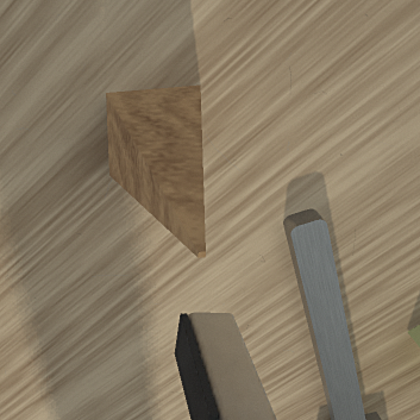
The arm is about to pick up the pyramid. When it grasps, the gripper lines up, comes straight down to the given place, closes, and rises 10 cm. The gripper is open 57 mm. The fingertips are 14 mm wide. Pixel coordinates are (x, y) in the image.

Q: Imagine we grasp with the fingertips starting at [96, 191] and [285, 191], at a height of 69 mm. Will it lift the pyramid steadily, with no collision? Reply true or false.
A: true
